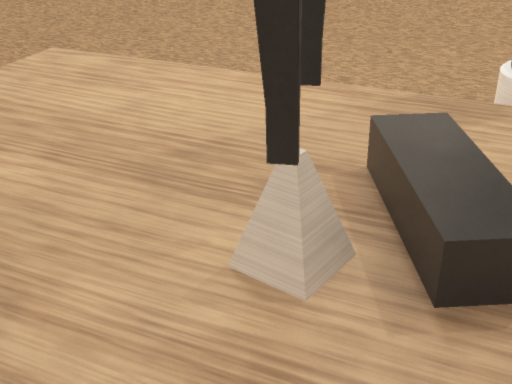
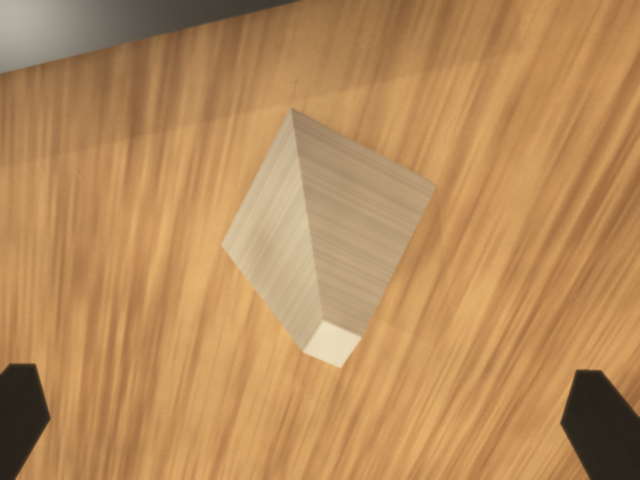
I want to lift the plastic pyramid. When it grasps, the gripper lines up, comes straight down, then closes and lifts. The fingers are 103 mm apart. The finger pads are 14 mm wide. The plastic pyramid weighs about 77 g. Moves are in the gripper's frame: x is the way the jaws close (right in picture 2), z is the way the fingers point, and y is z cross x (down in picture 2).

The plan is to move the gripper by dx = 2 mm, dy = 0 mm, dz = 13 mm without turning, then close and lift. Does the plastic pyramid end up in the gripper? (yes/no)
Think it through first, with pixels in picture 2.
Open fingertips: (80, 351) and (552, 357)
Their height above the table: 75 mm
Way in: clear.
Between the pads: nothing. They close 4 mm short of it.
Answer: no
